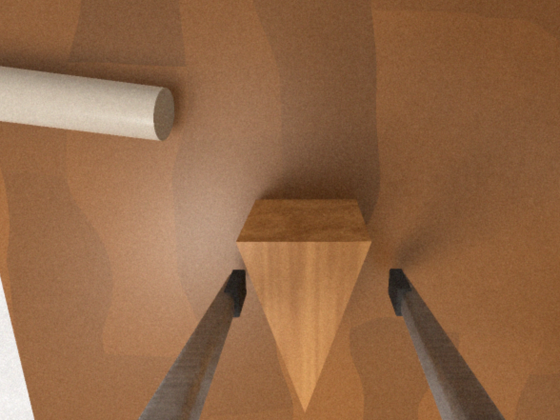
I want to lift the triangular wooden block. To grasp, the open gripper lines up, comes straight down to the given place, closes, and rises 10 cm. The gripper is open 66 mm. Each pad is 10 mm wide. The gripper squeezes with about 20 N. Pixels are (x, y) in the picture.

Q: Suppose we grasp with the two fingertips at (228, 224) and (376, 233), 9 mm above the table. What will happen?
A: It's held firmly, and lifts cleanly.
